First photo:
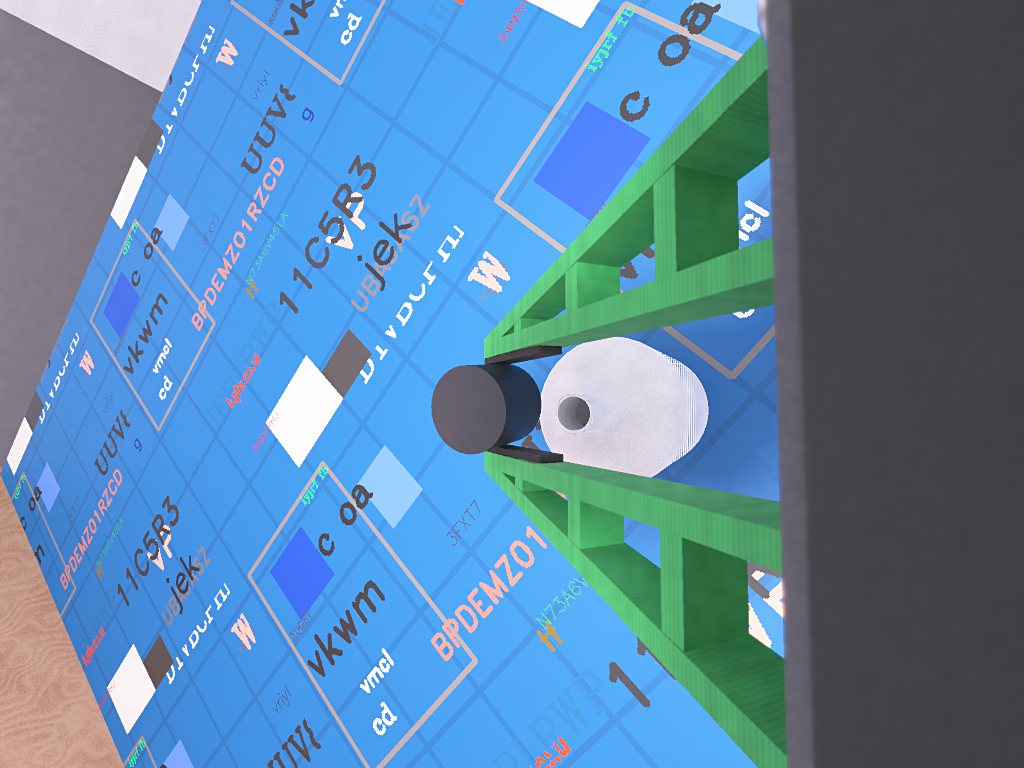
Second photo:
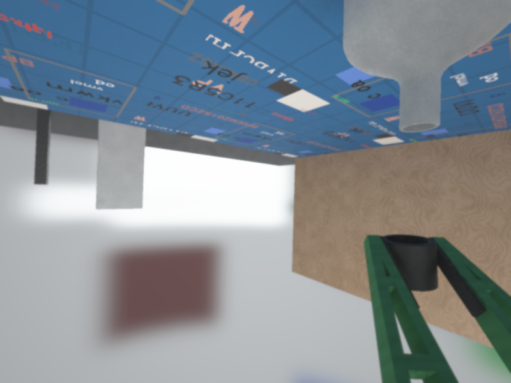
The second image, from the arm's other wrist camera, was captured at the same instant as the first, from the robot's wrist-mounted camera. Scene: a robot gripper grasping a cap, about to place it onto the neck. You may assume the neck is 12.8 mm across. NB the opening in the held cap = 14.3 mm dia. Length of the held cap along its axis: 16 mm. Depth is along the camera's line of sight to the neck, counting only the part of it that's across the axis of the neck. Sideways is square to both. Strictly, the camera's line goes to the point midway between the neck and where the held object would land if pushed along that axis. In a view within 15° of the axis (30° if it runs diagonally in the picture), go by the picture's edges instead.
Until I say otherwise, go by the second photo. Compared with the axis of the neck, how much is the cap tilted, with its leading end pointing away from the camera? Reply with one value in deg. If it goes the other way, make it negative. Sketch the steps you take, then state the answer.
Leading end at (406, 239)
10 mm back along its center line: (407, 264)
If it were straight, that would be at (406, 264)
The difference has a component of 0.5 px farther from the camera
At about 0.63 px/mm, that's 0.5 / 0.63 = 0.8 mm
Its back end leans asin(0.8 / 10) = 5° that way, so its leading end points closer to the camera
Answer: -5
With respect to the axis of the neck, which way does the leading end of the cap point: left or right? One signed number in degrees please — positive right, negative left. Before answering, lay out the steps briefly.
Leading end at (406, 239)
10 mm back along its center line: (407, 264)
If it were straight, that would be at (406, 264)
The difference has a component of 1.6 px right
At about 3.14 px/mm, that's 1.6 / 3.14 = 0.5 mm
Its back end leans asin(0.5 / 10) = 3° that way, so its leading end points left
Answer: -3
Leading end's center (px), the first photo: (506, 402)
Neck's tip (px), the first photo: (573, 413)
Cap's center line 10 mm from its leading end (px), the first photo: (483, 407)
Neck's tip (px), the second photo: (418, 127)
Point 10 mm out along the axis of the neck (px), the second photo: (418, 153)
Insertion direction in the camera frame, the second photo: [0.03, -1.00, 0.01]
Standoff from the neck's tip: 43.6 mm
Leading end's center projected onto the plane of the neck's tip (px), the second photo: (409, 128)
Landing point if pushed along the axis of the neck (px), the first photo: (571, 402)
